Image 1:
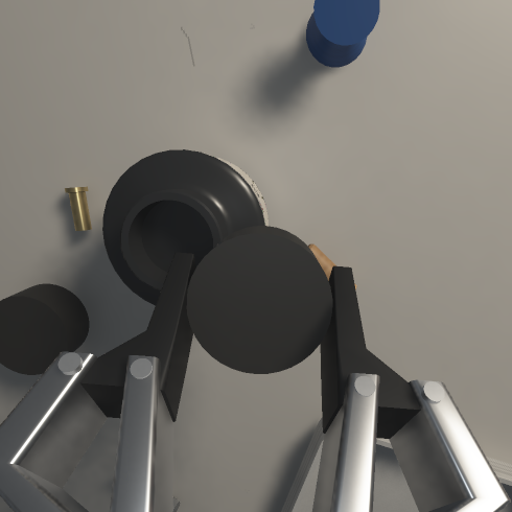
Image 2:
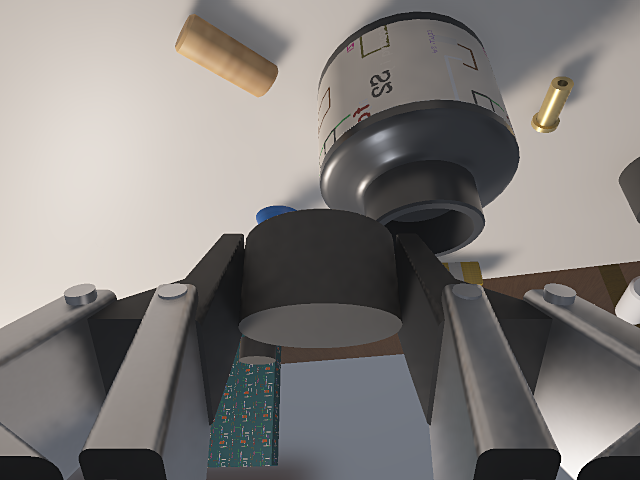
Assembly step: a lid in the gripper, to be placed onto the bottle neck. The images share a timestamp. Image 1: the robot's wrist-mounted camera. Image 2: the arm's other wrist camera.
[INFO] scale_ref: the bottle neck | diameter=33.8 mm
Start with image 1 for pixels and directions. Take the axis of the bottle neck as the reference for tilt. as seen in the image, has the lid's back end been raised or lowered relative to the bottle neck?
it's been raised.

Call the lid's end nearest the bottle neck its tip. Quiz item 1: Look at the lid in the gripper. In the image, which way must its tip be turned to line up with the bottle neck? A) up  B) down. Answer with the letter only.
A

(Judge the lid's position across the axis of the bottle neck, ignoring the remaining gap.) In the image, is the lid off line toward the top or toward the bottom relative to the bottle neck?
Toward the bottom

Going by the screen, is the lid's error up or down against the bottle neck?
The error is down on the screen.

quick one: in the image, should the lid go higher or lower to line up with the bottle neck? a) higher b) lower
a

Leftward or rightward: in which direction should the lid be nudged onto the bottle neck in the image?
Leftward

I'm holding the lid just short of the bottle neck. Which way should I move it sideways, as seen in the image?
Left.
